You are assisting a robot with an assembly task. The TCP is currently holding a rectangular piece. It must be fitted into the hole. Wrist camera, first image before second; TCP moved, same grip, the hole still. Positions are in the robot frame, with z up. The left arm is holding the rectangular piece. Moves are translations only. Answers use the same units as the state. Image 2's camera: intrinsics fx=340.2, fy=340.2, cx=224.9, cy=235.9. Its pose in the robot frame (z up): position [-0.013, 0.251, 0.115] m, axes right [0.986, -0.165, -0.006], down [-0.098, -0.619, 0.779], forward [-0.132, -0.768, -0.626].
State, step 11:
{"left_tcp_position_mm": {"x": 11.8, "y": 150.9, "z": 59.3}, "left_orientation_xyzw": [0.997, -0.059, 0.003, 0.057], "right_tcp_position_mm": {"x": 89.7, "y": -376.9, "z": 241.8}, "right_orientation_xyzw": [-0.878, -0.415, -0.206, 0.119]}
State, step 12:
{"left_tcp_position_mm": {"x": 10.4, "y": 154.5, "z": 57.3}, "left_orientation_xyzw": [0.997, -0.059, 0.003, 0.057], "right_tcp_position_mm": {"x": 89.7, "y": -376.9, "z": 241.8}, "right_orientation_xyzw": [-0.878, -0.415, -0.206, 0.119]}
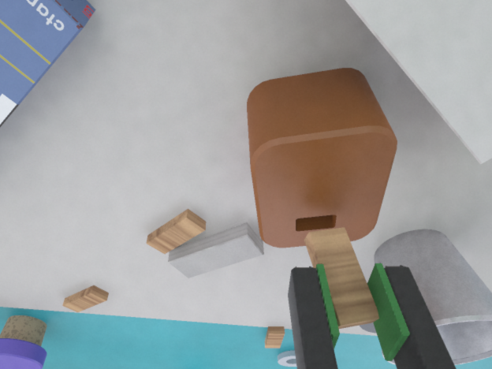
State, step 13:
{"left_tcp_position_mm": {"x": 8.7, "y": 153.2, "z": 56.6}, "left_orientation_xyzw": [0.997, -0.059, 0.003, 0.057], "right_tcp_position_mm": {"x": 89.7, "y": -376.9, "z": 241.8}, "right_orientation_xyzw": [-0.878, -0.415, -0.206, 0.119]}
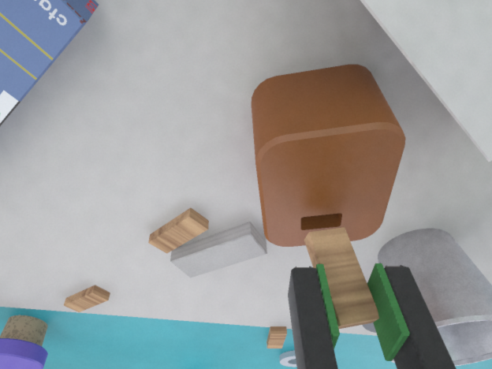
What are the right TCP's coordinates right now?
{"x": 89.7, "y": -376.9, "z": 241.8}
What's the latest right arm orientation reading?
[-0.878, -0.415, -0.206, 0.119]
